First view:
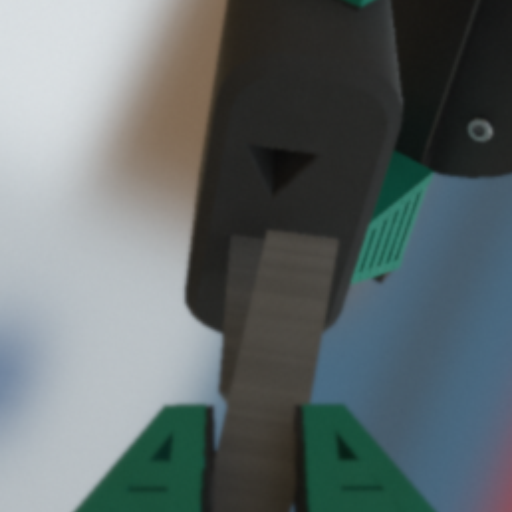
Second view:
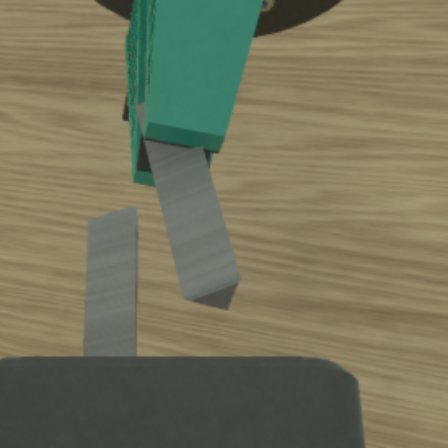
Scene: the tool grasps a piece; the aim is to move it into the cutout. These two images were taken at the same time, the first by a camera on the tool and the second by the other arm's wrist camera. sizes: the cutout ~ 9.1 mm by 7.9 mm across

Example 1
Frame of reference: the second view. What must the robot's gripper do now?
Swing the piece's back end 11.8° right and 6.2° to the near side, pivoting on its tip. Twist it 9.3° clockwise, as seen from its back end. Move the piece 1.6 mm right and 3.7 mm to the far side. Then slide it straight in.
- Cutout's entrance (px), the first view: [278, 166]
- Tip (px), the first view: [303, 244]
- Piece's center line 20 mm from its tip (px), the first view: [274, 389]
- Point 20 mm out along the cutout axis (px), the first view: [275, 278]
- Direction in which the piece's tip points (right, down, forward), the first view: [0.18, -0.77, 0.61]
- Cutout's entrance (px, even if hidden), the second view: [232, 387]
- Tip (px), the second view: [218, 298]
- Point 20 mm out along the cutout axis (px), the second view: [227, 258]
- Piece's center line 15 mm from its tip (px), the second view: [195, 214]
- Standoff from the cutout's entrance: 11.9 mm
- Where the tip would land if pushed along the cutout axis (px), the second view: [220, 378]
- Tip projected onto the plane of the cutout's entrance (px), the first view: [303, 181]

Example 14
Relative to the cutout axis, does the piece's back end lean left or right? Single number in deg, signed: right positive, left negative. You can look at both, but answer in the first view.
-8.8

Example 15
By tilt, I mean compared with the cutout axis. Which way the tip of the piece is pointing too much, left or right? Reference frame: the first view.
It points too much to the right.
